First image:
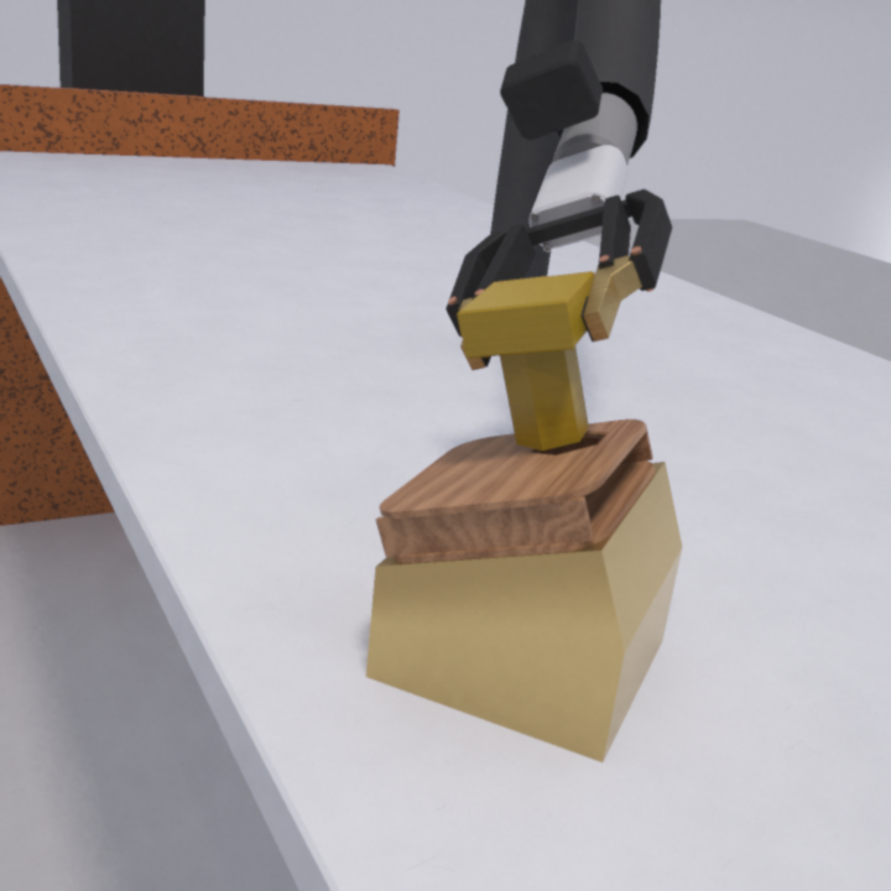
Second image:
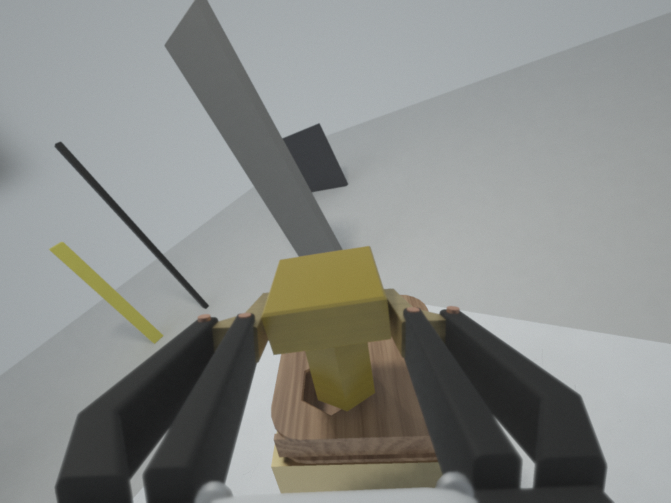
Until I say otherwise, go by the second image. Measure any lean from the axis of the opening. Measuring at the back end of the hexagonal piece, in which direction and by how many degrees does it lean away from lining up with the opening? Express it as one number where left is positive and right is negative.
+5°

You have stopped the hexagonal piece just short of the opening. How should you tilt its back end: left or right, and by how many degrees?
Right, 5°

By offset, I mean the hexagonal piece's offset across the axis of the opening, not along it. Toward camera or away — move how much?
3.0 mm away from the camera.

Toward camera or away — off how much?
3.0 mm toward the camera.

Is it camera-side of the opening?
Yes.

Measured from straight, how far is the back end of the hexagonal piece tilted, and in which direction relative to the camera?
6°, away from the camera

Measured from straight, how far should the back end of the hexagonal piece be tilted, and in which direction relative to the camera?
6°, toward the camera

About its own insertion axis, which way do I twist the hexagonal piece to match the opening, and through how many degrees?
Clockwise, through 2 degrees.

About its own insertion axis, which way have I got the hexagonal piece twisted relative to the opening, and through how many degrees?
Counterclockwise, through 2 degrees.

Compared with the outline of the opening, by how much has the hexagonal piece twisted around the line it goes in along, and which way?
Anticlockwise, 2°.

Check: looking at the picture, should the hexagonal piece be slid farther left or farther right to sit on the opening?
Farther left

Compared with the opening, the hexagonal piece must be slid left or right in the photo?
Left
